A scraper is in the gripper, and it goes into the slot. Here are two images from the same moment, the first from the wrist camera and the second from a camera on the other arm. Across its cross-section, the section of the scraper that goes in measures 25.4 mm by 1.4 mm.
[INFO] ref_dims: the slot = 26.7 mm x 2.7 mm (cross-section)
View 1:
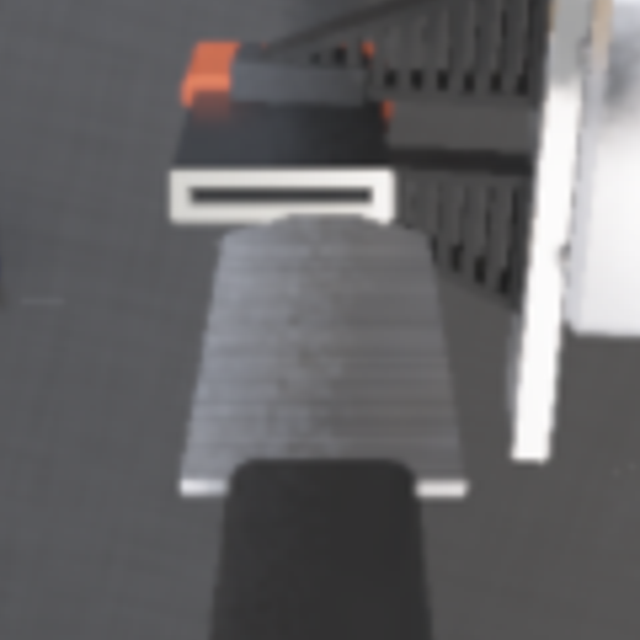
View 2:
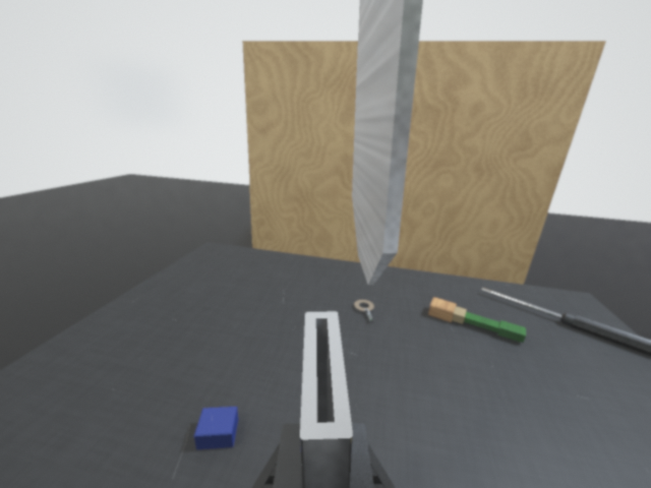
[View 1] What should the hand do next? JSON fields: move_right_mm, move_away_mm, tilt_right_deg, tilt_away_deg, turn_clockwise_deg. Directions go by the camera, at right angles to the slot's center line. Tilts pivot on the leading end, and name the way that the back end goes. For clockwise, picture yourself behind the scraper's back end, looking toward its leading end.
{"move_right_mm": -6.3, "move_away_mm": 6.2, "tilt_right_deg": 0, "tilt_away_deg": 0, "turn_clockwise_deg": 0}
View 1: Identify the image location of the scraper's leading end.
[326, 217]
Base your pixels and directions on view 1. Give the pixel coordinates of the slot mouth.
[280, 195]
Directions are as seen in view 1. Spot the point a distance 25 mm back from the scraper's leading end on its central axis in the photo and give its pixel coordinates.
[325, 297]
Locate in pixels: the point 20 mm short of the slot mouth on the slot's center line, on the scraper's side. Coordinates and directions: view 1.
[276, 250]
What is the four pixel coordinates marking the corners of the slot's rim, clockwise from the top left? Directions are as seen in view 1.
[187, 186], [373, 187], [373, 205], [188, 204]
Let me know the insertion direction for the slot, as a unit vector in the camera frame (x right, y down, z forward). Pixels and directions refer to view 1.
[0.01, -0.34, 0.94]
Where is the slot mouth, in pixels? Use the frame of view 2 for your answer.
[323, 359]
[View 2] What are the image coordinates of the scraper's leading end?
[365, 268]
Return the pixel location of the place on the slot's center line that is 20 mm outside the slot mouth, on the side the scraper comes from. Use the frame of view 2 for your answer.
[323, 267]
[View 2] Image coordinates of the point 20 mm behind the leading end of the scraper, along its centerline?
[373, 121]
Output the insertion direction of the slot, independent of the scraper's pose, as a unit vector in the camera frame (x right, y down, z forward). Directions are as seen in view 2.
[0.00, 0.93, 0.38]
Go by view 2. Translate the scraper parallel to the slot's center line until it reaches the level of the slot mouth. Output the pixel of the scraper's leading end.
[358, 385]
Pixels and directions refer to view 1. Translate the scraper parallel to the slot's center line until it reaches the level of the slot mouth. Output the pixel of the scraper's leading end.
[326, 156]
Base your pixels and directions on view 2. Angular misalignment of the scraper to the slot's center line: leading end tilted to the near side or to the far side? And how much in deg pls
0°
